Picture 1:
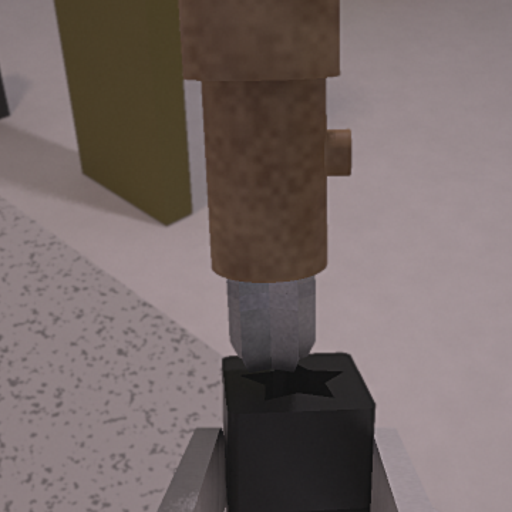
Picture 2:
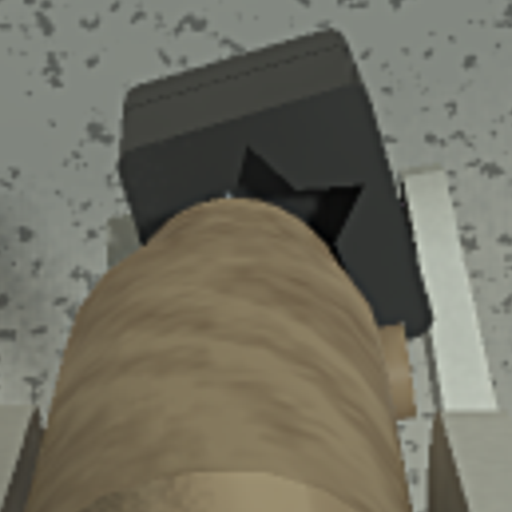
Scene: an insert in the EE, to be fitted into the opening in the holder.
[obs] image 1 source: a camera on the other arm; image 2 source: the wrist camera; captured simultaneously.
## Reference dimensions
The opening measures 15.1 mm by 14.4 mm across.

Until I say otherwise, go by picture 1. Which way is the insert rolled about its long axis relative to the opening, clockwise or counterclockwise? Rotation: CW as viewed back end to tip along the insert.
clockwise

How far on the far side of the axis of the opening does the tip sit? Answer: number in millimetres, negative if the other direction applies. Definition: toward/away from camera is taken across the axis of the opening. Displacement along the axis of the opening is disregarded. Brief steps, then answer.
Picture 1: tip at (272, 360), opening at (294, 380)
Picture 2: tip at (239, 264), opening at (277, 243)
Let g be the gap along the axis, d the offset away from picture 1's camera, and s the offset to the right in picture 1
s ≈ -3.0 mm
In picture 1 it looks 2.6 mm out along the axis: 0.92 g + 0.39 d + 0.01 s = 2.6
In picture 2 it looks 1.1 mm out along the axis: 0.27 g - 0.96 d - 0.01 s = 1.1
Solving: g = 3.0 mm, d = -0.3 mm
=> -0.3

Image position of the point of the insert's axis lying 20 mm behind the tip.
(268, 217)

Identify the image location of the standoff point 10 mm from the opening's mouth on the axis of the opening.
(295, 312)

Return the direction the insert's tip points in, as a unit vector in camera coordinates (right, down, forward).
[0.02, 0.94, 0.34]

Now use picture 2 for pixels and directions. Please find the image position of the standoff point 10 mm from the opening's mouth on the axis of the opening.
(283, 282)

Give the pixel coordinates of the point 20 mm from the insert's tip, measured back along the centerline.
(238, 353)

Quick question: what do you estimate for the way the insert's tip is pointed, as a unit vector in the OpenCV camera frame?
[0.00, -0.20, 0.98]

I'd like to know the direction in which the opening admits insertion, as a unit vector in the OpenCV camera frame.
[-0.03, -0.20, 0.98]

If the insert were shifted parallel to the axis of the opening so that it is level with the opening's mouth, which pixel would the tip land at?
(238, 253)

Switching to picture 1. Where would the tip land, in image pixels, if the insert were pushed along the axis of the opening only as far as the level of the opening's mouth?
(272, 380)
